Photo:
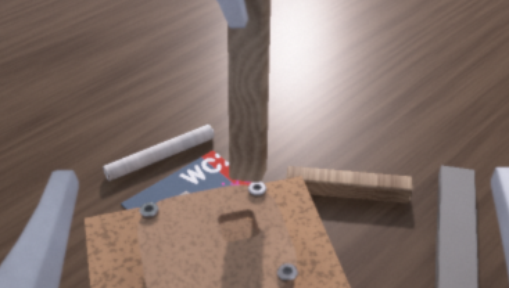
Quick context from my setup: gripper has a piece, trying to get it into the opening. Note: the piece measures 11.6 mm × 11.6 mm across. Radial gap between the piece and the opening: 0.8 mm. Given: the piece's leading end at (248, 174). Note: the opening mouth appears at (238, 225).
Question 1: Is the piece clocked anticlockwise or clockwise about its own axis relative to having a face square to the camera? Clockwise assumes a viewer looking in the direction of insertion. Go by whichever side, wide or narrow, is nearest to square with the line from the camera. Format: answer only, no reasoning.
clockwise
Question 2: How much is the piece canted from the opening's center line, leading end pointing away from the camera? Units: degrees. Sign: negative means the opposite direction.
-16
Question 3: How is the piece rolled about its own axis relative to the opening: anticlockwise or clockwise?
clockwise
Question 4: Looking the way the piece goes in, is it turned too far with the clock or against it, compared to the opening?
With it
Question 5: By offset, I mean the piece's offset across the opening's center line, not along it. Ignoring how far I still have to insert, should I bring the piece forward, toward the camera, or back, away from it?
I should bring it forward.
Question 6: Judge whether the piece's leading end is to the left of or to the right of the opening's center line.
right
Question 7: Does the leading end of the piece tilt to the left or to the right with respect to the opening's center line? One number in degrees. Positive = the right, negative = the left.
-3
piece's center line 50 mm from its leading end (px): (249, 35)
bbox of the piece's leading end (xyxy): [230, 166, 265, 183]
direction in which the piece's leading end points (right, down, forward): [-0.04, 0.86, 0.51]
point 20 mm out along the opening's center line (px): (236, 185)
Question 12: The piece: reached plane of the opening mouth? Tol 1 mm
no
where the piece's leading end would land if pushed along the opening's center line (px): (249, 197)
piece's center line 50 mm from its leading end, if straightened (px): (243, 54)
